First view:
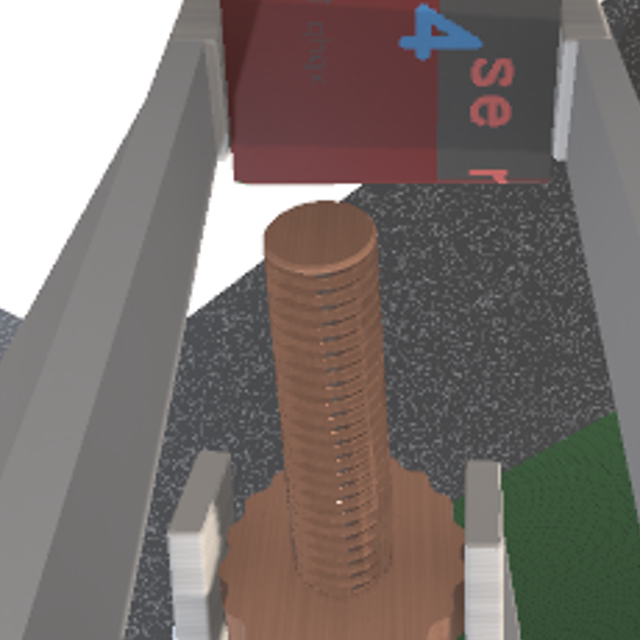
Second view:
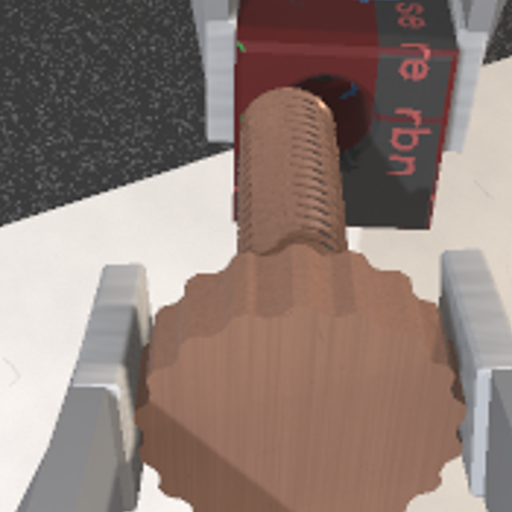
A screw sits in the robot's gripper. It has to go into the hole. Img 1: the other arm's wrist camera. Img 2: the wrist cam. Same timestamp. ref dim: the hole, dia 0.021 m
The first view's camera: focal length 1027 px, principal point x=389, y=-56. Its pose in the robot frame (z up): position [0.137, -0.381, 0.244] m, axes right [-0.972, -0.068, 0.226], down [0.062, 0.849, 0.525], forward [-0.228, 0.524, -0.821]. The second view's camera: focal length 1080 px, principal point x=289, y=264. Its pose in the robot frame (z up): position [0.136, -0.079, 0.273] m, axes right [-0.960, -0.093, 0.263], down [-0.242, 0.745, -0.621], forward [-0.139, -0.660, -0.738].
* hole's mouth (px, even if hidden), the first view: x=370, y=125
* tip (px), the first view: x=319, y=231
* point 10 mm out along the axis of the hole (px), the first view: x=370, y=174
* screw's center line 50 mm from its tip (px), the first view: x=336, y=457
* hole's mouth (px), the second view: x=325, y=120
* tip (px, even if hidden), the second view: x=287, y=127
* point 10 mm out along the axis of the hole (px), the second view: x=325, y=145
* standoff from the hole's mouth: 15.9 mm
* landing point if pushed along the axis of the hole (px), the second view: x=288, y=88
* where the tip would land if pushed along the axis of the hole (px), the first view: x=316, y=152
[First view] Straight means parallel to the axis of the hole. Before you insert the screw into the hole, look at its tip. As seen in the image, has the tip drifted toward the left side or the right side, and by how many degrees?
The left side, 2 degrees
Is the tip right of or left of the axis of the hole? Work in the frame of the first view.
left
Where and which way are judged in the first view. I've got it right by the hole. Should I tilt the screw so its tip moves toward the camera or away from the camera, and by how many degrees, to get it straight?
Tip toward the camera, 3°
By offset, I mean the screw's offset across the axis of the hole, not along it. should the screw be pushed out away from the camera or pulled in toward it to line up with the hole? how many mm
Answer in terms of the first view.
pushed out away from the camera, 7.5 mm
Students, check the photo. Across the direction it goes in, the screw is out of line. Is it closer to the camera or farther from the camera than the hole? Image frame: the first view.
Closer
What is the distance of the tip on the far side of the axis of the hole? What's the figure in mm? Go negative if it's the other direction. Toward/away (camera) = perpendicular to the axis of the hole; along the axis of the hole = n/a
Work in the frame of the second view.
-8.4
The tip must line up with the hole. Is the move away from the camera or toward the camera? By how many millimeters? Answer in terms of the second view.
away, 8.4 mm
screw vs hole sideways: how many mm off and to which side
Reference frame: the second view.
8.2 mm, left
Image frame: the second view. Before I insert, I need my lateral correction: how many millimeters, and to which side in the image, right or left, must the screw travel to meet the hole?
8.2 mm, right
